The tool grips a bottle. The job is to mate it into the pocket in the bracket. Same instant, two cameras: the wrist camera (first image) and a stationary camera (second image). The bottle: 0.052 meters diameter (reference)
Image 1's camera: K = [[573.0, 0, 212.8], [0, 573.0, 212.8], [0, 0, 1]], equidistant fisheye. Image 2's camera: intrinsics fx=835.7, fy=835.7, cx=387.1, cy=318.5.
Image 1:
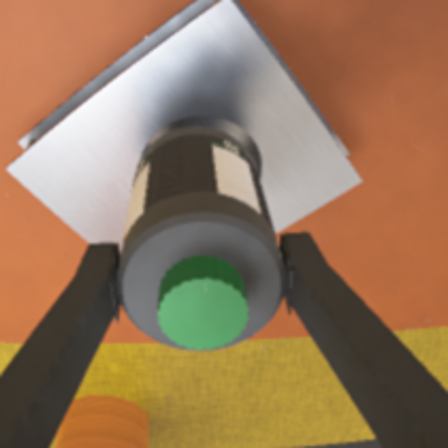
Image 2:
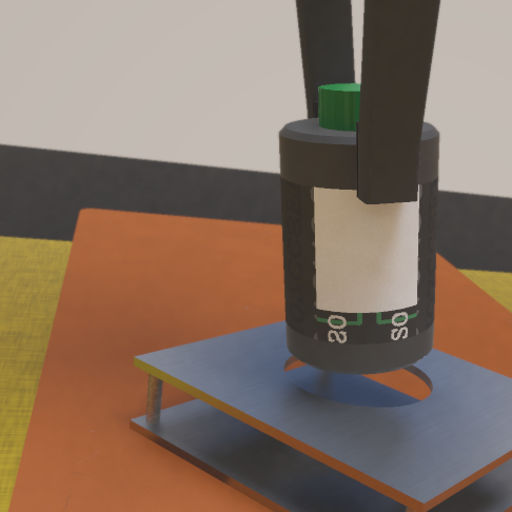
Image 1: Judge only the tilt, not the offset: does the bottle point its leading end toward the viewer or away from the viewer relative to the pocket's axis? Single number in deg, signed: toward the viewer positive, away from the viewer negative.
-8.8

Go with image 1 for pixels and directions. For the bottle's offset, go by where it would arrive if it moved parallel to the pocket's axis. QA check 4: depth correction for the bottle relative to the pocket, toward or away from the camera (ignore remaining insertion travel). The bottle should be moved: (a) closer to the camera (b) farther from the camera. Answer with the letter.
b

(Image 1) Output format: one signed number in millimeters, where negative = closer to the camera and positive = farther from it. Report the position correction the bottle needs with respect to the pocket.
2.0

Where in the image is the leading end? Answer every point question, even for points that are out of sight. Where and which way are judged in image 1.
(196, 183)

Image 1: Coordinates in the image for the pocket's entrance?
(201, 171)

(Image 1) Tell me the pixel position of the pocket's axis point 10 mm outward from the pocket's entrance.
(201, 184)

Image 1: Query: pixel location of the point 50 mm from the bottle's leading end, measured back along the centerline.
(199, 245)

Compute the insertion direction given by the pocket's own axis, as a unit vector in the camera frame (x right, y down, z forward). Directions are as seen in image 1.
[-0.06, -0.60, 0.80]

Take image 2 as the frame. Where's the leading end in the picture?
(360, 346)

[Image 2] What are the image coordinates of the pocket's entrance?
(358, 375)

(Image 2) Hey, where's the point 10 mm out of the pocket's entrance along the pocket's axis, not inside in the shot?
(362, 349)

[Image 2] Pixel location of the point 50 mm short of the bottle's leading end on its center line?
(359, 208)

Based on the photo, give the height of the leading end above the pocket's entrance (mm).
12.1 mm

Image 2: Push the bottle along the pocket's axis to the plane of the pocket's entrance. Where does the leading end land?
(355, 377)

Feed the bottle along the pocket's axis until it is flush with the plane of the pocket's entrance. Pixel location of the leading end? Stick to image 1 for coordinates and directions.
(195, 167)
